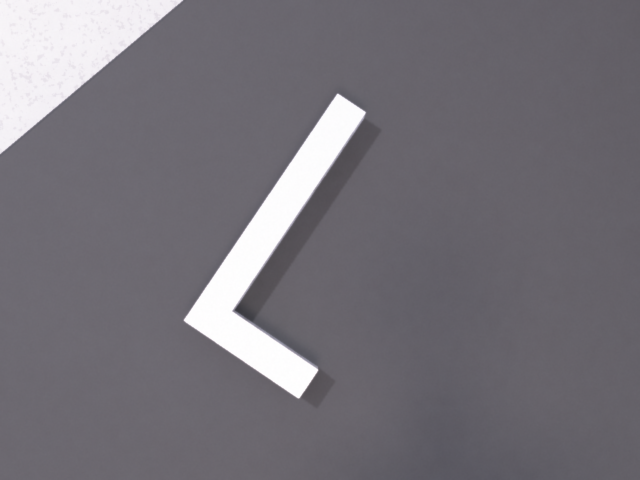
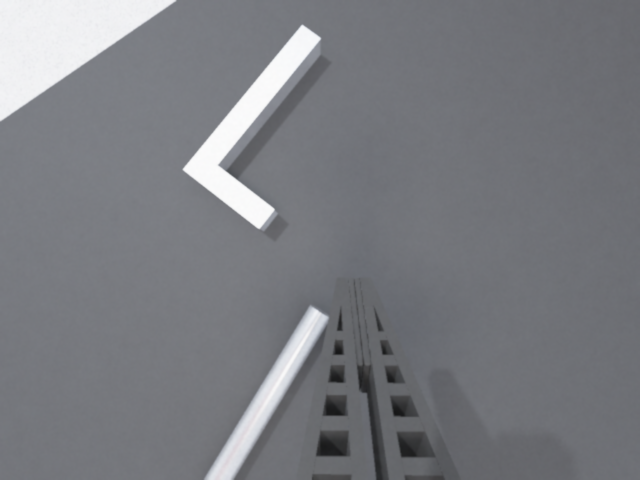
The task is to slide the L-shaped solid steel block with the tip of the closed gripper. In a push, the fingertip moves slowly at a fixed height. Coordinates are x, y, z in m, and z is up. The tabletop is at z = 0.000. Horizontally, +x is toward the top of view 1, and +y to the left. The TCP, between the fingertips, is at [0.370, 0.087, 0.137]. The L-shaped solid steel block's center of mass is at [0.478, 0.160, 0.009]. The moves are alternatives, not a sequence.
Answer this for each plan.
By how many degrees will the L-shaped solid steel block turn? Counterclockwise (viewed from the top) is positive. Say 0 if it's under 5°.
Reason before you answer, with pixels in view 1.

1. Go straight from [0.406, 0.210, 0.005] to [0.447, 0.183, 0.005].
Center of mass: [273, 254]
Path: [179, 390] to [231, 313]
Looking along the push, its line passes 0.001 m left of the center of mass.
That leaves almost no lever to turn it.
Answer: 0

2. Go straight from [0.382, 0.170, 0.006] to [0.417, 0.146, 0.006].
Center of mass: [273, 254]
Path: [254, 435] to [299, 368]
Looking along the push, its line passes 0.046 m right of the center of mass.
Pushing on the right turns it counterclockwise.
Answer: 9

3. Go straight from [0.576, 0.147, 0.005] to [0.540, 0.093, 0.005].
Center of mass: [273, 254]
Path: [298, 73] to [398, 140]
Looking along the push, its line passes 0.089 m left of the center of mass.
Pushing on the left turns it clockwise.
Answer: -29

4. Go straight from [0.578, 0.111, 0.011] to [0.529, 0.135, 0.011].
Center of mass: [273, 254]
Path: [364, 68] to [319, 159]
The line of the push goes through the center of mass.
That leaves almost no lever to turn it.
Answer: 0

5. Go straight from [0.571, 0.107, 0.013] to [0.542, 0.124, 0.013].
Center of mass: [273, 254]
Path: [372, 80] to [341, 133]
Looking along the push, its line passes 0.002 m right of the center of mass.
That leaves almost no lever to turn it.
Answer: 0
